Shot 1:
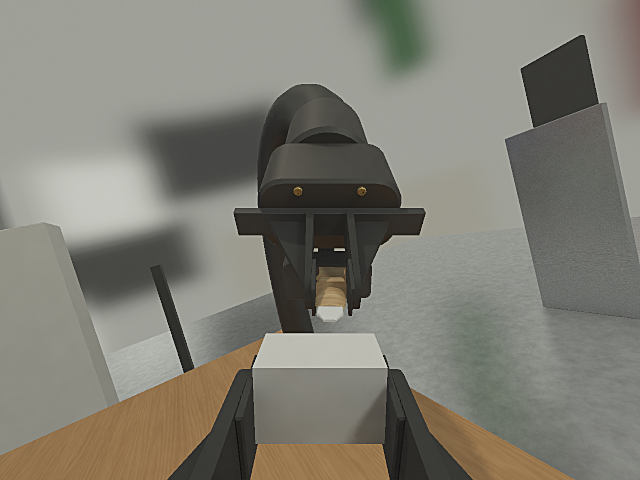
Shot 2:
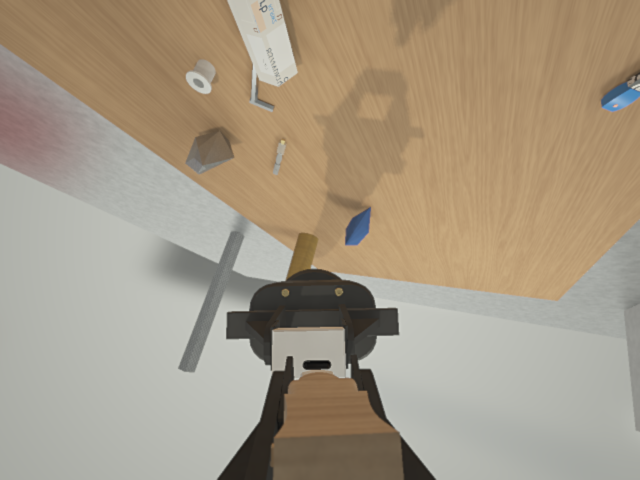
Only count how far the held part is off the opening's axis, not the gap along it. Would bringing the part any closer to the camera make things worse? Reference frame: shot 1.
No
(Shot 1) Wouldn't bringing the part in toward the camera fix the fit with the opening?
Yes
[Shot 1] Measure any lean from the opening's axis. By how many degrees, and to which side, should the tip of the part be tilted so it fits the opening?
3.3° to the right
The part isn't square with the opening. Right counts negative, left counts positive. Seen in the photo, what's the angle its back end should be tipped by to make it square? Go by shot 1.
3.3°
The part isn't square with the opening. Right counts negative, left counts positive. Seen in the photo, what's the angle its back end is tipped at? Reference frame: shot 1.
-3.3°
